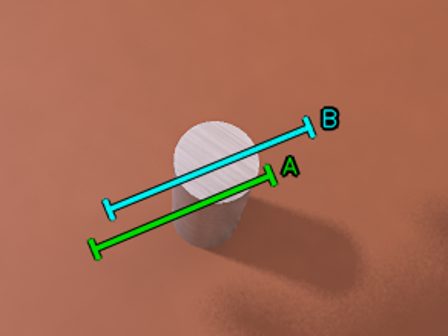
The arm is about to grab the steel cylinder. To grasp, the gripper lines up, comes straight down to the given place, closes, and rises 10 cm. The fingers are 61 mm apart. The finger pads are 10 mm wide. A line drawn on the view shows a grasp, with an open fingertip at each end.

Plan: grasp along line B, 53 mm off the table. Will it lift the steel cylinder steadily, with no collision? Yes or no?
Yes
